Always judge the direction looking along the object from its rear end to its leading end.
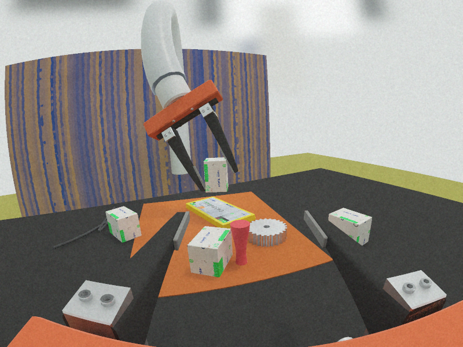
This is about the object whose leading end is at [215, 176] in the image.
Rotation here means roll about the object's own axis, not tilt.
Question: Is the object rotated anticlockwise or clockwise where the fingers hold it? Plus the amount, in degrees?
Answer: 28° anticlockwise
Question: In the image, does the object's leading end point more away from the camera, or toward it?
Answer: toward
